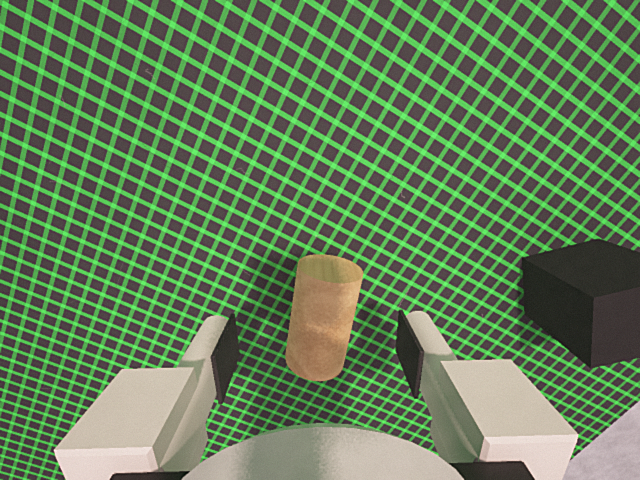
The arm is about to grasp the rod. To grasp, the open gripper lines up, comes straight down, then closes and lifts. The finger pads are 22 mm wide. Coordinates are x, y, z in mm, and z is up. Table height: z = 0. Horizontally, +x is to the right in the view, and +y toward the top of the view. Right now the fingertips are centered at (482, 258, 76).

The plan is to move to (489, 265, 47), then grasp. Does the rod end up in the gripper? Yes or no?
No

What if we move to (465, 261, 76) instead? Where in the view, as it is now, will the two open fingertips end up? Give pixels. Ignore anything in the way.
(200, 329) and (360, 325)

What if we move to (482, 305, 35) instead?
(248, 212) and (383, 210)

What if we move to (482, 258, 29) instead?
(257, 285) and (375, 282)

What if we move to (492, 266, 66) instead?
(263, 306) and (414, 303)
